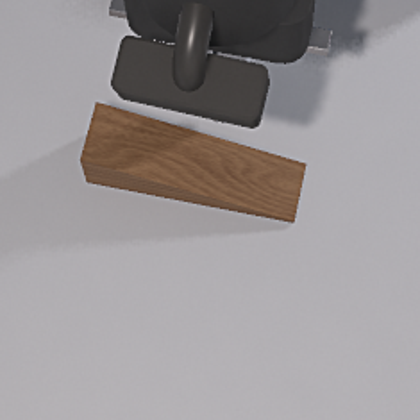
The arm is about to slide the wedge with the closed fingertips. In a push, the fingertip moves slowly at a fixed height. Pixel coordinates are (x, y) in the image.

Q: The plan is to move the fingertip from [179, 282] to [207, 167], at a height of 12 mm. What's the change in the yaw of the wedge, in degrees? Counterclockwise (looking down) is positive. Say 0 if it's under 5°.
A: 28
